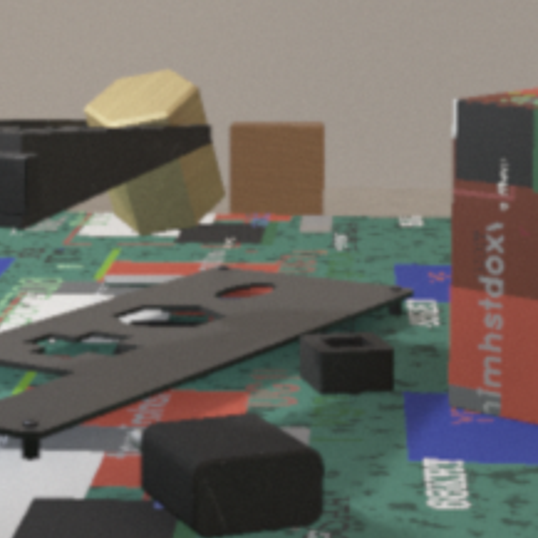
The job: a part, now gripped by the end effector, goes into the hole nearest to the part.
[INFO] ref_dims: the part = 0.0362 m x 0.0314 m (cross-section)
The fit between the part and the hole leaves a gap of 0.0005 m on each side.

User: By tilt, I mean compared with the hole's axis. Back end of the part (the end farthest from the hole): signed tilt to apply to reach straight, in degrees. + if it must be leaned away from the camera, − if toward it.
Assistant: 20°
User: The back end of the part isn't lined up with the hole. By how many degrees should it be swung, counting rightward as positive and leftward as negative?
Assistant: +13°
